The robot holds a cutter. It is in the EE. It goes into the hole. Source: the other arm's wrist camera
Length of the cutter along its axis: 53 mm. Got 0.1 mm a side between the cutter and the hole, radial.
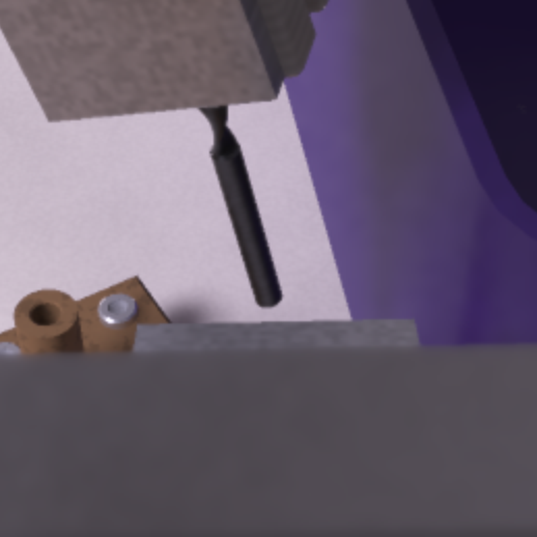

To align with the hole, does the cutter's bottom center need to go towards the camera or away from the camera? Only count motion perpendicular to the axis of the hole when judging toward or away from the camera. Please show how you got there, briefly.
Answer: Bottom at (269, 299), hole at (45, 313)
Gap along the axis ≈ 2.3 mm
Pushed straight in, it lands at (269, 312)
Its miss has a component of 18.2 px towards the camera
Scale that way ≈ 6.72 px/mm
Offset = 18.2 / 6.72 = 2.7 mm
So: Away
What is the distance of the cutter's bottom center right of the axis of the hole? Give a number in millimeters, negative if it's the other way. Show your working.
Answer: Bottom at (269, 299), hole at (45, 313)
Gap along the axis ≈ 2.3 mm
Pushed straight in, it lands at (269, 312)
Its miss has a component of 222.7 px right
Scale that way ≈ 8.91 px/mm
Offset = 222.7 / 8.91 = 25.0 mm
So: 25.0
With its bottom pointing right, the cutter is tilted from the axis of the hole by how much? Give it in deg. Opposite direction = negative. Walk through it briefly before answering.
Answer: Bottom at (269, 299)
20 mm back along its center line: (232, 173)
If it were straight, that would be at (270, 167)
The difference has a component of 38.8 px left
At about 9.96 px/mm, that's 38.8 / 9.96 = 3.9 mm
Its top leans asin(3.9 / 20) = 11° that way, so its bottom points right
So: 11
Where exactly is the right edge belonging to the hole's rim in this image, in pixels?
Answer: (60, 311)
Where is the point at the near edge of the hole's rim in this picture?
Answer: (45, 324)
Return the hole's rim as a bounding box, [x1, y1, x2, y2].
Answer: [30, 301, 60, 324]
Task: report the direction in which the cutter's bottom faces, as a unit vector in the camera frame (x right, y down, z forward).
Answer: [0.21, 0.63, 0.75]
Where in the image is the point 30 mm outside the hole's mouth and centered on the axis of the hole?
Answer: (10, 109)
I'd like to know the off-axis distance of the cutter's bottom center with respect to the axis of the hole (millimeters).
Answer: 25.2 mm
